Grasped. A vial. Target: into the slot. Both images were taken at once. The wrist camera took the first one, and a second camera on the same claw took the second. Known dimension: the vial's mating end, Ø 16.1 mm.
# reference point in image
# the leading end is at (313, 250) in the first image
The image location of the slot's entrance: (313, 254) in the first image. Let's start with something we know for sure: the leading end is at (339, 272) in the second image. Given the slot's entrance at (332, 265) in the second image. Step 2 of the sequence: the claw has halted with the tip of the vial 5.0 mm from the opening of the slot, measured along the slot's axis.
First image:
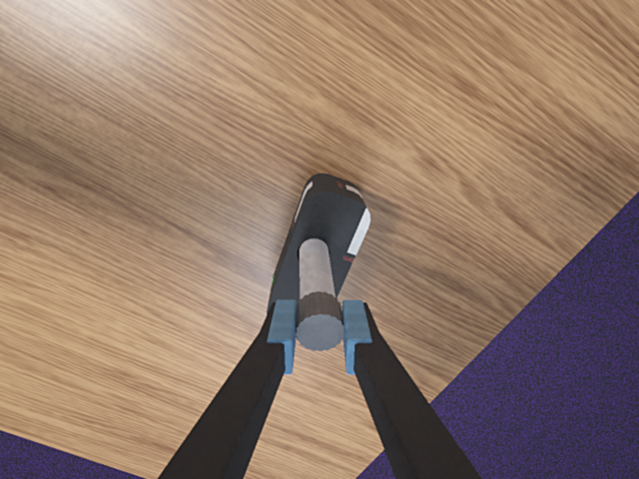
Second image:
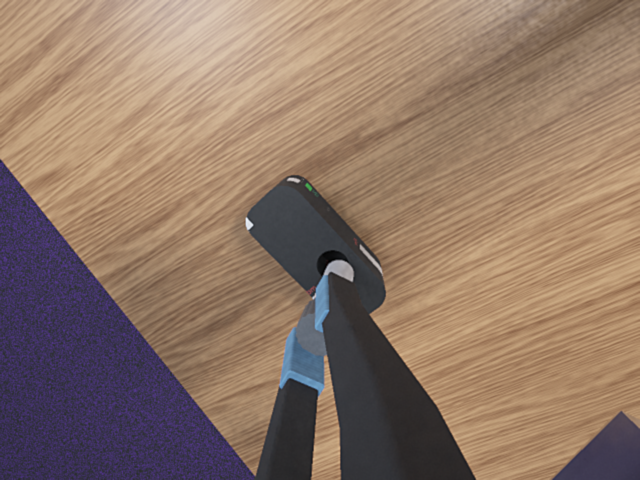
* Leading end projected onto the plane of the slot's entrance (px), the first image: (313, 246)
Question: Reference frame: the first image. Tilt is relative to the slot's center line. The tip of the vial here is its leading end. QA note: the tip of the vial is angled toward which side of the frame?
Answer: Left
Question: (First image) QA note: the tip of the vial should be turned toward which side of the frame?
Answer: Right
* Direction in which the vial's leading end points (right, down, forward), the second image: [0.17, -0.29, 0.94]
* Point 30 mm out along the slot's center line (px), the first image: (314, 280)
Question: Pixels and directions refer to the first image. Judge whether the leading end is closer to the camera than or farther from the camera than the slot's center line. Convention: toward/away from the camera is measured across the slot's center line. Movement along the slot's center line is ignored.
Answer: Closer
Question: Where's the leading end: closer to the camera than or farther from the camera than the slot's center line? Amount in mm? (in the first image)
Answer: Closer, 4.9 mm
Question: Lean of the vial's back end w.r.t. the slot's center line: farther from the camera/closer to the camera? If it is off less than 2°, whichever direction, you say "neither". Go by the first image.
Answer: Farther
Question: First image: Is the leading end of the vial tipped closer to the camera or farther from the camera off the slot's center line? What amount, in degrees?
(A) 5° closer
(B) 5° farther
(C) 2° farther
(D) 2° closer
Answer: A
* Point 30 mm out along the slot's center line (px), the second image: (329, 287)
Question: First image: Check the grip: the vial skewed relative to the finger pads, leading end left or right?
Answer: Left
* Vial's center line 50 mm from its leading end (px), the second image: (325, 315)
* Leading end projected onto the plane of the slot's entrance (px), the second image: (340, 269)
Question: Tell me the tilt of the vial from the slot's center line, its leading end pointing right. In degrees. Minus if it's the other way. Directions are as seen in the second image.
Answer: 5
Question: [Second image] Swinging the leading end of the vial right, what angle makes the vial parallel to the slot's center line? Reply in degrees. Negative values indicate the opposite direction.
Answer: -5
